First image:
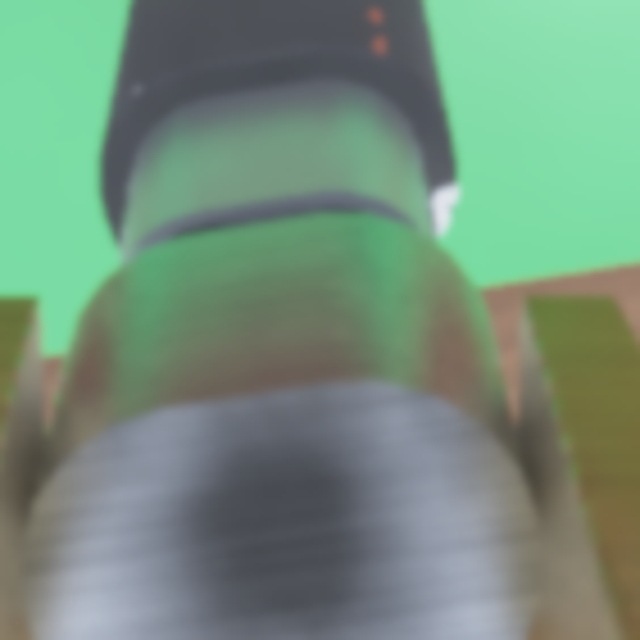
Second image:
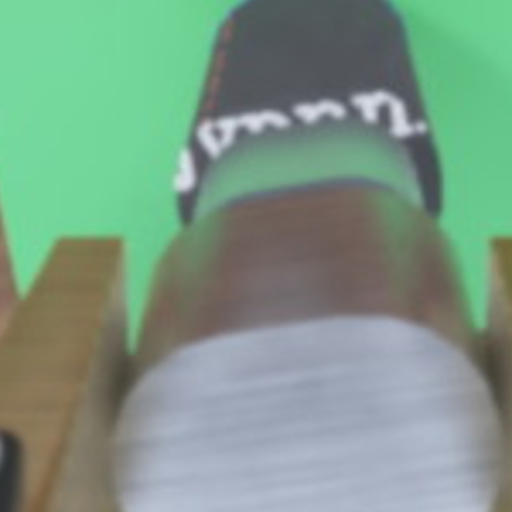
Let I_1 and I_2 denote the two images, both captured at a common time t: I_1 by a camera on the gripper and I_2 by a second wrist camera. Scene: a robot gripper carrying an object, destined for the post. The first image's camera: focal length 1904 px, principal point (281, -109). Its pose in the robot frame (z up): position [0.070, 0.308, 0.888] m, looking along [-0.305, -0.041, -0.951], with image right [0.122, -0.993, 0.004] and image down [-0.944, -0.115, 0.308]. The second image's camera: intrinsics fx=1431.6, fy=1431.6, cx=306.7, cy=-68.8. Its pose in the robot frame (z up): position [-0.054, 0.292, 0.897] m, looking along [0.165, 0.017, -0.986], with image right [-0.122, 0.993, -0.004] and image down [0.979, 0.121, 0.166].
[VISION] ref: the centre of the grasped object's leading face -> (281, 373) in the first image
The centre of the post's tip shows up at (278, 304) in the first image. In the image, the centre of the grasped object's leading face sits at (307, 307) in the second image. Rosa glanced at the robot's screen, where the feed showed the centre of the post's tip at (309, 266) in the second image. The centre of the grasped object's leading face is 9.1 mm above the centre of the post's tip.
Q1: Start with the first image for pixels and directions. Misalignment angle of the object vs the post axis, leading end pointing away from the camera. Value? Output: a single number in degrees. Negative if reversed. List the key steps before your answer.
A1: If it were straight, the object would be seen about 32° from end-on
It's seen about 28° from end-on
Its rear end leans 32 - 28 = 4° nearer to the camera, so its leading end points further from the camera
=> 4

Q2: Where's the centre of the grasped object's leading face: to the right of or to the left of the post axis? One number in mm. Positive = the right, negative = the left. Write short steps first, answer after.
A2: Leading end at (281, 373), post at (278, 304)
Gap along the axis ≈ 9.1 mm
Pushed straight on, it lands at (281, 303)
Its miss has a component of 2.7 px to the right
Scale that way ≈ 13.92 px/mm
Offset = 2.7 / 13.92 = 0.2 mm
=> 0.2

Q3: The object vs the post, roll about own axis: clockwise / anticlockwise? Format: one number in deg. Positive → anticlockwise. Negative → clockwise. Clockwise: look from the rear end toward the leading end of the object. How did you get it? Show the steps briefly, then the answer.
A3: Across its leading end, its midline runs from (70, 407) to (494, 338)
Matched to the post, that would run from (70, 407) to (494, 339)
So it's rolled about 0°
=> 0

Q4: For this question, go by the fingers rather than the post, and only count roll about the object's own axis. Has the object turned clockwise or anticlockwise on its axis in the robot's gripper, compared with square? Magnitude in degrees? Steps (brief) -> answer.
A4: Across its leading end, its midline runs from (70, 407) to (494, 338)
Square in the fingers, that would run from (66, 373) to (496, 373)
So it's rolled about 10° anticlockwise
=> 10° anticlockwise
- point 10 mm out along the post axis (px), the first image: (278, 381)
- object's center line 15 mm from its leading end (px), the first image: (281, 495)
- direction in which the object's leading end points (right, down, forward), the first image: [0.00, -0.24, 0.97]
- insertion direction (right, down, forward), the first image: [0.00, -0.31, 0.95]
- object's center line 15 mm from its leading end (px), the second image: (307, 400)
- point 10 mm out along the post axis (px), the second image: (309, 310)
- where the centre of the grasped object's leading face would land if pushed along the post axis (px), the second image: (307, 266)
